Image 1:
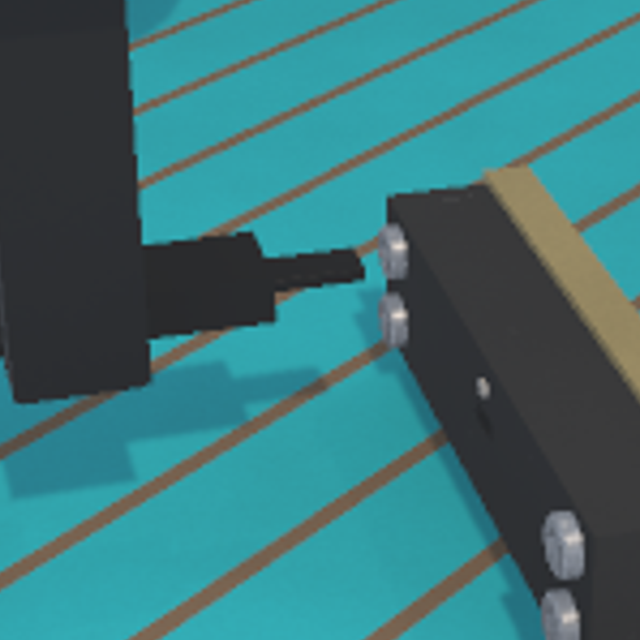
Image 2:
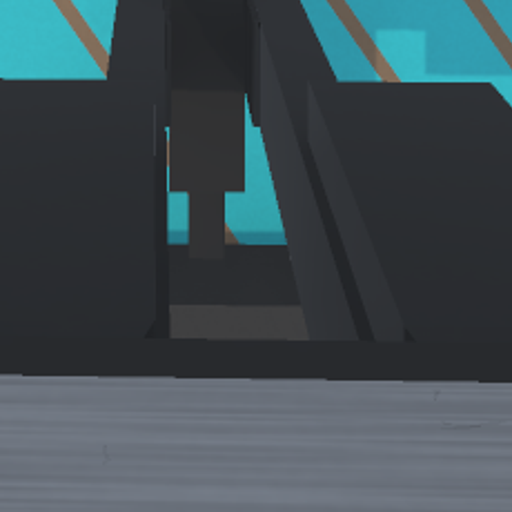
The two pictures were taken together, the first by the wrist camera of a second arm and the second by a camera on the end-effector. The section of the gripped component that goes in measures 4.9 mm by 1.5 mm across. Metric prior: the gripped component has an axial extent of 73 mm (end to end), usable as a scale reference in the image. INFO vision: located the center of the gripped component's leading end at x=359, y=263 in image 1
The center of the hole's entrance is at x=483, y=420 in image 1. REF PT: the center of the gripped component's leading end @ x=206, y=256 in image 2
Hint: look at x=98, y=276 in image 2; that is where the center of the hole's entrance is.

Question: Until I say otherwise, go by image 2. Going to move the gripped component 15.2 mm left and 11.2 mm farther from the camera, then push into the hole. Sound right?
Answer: Yes. It's already straight, so go ahead.

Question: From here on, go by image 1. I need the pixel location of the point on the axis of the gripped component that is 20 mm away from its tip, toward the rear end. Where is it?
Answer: x=165, y=289

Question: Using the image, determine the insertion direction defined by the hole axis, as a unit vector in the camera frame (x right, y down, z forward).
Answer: [0.95, -0.14, 0.29]

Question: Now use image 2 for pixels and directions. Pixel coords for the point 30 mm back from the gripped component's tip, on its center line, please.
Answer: x=206, y=37

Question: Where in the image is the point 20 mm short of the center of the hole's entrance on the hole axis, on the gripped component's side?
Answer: x=99, y=140

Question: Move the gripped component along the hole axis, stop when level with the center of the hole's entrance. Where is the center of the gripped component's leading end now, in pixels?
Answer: x=205, y=320

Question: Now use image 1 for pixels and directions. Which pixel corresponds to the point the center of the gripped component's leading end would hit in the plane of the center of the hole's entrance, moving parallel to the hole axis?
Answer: x=442, y=253
